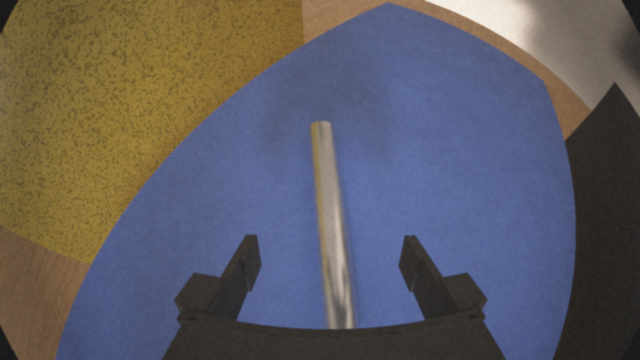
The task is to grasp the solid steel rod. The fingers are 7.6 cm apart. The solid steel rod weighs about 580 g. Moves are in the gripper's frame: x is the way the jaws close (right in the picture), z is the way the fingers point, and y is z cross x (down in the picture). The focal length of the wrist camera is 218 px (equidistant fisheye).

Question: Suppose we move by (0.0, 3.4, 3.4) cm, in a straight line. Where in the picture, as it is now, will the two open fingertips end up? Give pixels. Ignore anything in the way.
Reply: (277, 261) and (379, 262)

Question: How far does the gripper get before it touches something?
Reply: About 4.2 cm

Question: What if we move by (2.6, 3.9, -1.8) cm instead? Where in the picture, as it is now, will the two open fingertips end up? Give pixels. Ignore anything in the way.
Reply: (307, 324) and (435, 314)

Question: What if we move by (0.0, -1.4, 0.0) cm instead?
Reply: (256, 228) and (405, 228)

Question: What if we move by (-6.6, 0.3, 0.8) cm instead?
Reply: (172, 237) and (280, 248)

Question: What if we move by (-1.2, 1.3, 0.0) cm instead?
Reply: (243, 266) and (377, 270)

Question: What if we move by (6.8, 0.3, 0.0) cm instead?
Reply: (386, 256) and (491, 244)

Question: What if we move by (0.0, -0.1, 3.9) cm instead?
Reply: (274, 216) and (384, 217)

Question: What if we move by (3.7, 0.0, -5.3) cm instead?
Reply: (330, 341) and (507, 306)
